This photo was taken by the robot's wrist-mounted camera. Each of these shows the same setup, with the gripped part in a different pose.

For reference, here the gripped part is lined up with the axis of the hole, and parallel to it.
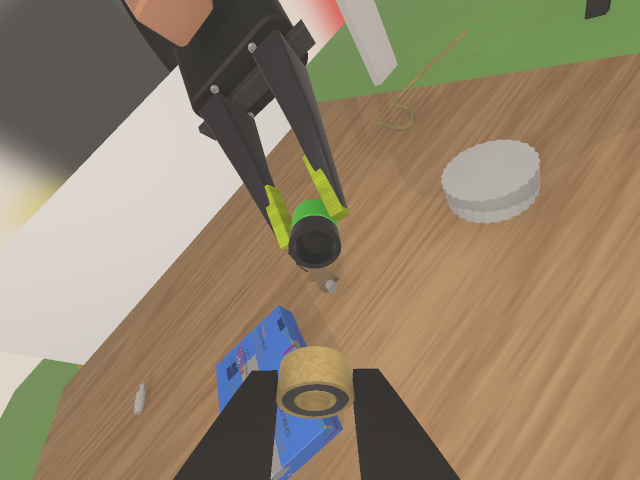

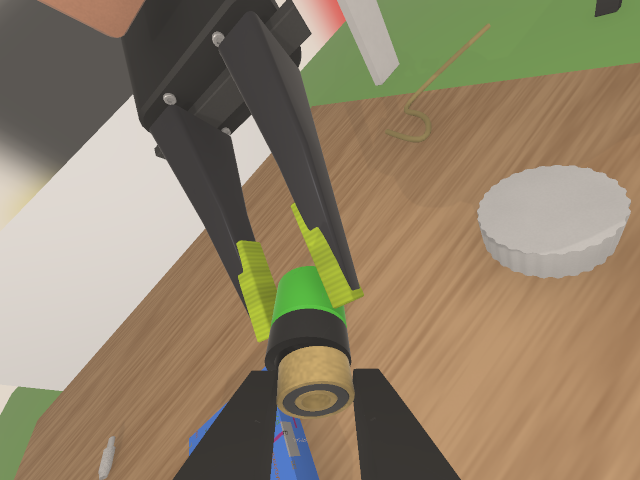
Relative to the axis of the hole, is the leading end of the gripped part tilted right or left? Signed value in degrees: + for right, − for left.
-4
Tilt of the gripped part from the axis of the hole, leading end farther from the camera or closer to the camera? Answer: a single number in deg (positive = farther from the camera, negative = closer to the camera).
0

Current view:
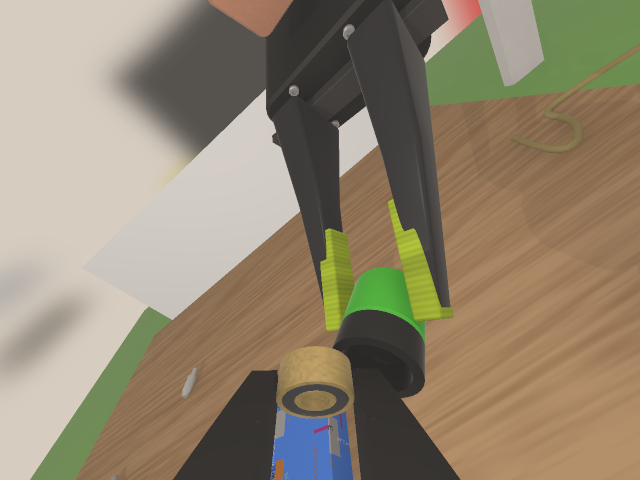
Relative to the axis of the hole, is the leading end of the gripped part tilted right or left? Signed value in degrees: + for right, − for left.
-22

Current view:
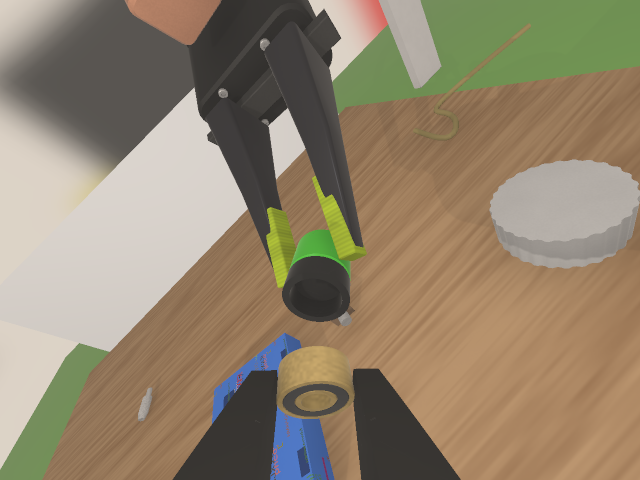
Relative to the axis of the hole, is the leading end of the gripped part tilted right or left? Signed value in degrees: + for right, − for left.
-11

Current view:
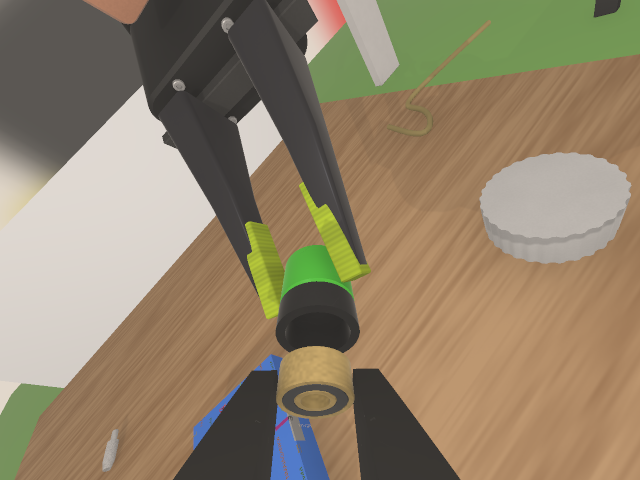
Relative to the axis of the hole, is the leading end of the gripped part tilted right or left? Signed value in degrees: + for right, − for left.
0
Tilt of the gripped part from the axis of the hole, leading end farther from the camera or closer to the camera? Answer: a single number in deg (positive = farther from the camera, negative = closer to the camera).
0

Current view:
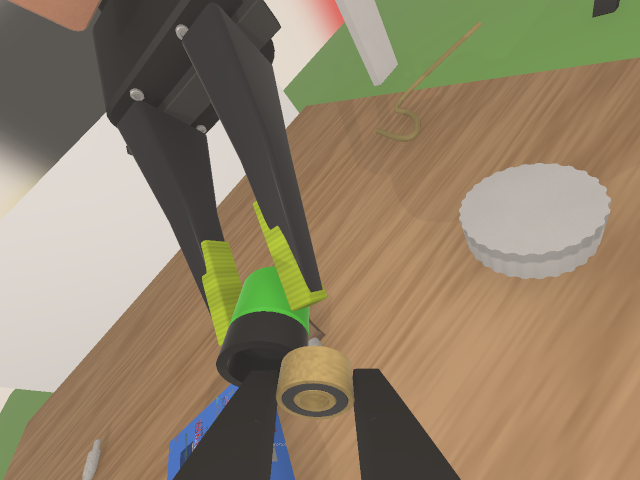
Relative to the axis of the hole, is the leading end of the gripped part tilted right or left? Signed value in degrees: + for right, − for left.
3
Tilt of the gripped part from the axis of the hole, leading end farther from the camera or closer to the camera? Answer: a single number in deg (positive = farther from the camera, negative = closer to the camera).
1

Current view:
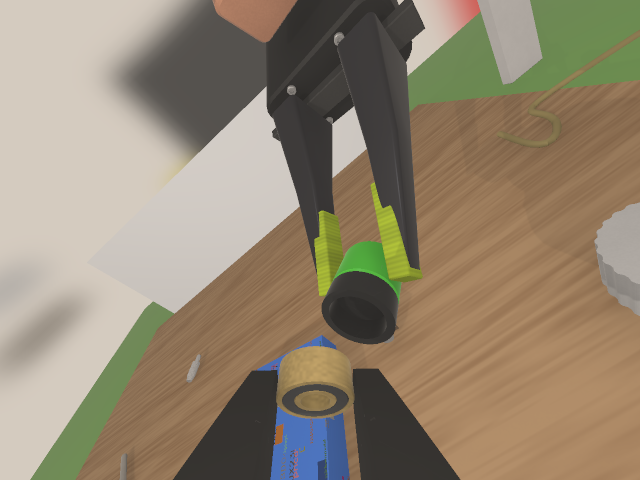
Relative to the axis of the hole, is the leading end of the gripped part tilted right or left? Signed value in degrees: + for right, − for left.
-21
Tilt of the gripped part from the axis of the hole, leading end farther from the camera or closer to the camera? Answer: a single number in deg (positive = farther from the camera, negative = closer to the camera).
4

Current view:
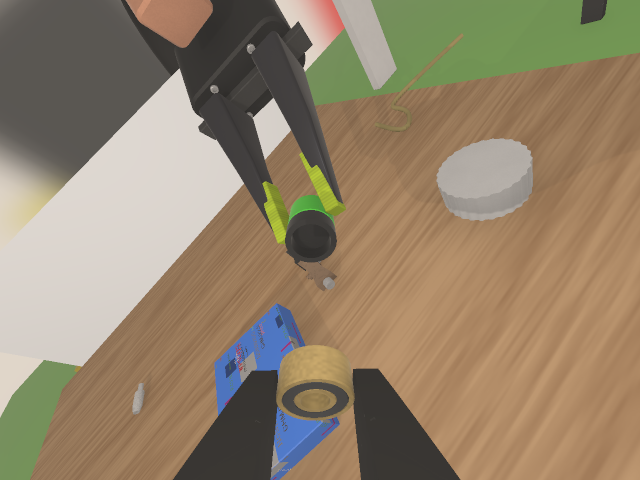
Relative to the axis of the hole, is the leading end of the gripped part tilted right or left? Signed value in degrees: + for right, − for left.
0
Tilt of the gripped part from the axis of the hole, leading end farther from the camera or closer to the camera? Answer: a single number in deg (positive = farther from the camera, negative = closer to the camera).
2
